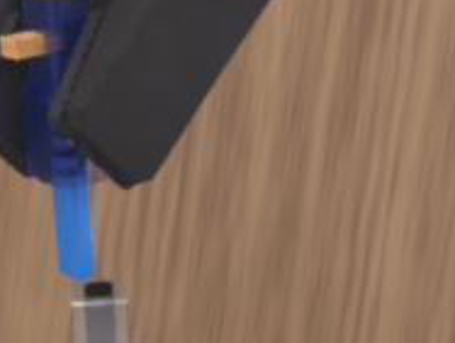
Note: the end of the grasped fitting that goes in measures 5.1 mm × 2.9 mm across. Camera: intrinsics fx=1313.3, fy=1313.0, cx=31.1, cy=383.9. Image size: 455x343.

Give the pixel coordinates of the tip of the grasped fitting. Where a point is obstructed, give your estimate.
(76, 273)
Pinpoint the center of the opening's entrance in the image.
(98, 289)
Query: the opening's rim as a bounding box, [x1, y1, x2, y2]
[83, 281, 113, 297]
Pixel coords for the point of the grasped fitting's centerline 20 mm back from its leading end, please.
(64, 112)
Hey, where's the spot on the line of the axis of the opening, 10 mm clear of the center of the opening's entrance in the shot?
(94, 209)
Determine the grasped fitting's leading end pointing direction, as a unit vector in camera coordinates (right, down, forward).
[0.08, 0.90, 0.44]
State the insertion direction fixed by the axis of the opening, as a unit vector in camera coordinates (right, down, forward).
[0.07, 0.92, 0.39]
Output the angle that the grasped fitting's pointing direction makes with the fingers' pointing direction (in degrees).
45 deg
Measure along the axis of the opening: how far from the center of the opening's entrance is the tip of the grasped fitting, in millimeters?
2 mm
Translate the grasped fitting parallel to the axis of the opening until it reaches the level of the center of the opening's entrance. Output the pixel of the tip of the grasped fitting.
(77, 286)
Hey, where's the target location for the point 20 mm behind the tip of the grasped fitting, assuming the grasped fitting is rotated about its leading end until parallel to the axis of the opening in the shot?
(66, 109)
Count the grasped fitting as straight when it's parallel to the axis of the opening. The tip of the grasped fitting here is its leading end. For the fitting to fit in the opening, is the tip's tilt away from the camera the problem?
Yes
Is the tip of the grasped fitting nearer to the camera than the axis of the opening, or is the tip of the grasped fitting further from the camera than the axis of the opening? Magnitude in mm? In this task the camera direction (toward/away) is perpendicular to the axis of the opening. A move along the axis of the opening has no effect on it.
Further, 2 mm
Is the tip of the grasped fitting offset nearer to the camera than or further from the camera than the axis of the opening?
Further
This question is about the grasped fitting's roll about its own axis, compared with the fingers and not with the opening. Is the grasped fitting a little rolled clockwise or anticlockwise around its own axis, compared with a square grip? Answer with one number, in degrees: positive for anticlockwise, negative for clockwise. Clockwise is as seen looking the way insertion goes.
-19
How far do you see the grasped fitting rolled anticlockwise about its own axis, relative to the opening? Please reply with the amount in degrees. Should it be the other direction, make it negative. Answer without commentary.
32
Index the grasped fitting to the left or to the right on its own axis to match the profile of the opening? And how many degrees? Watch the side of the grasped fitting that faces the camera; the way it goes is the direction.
Left, 32 deg
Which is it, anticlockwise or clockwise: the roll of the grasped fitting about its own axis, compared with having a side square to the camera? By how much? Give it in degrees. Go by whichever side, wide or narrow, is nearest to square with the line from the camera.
Anticlockwise, 31 deg
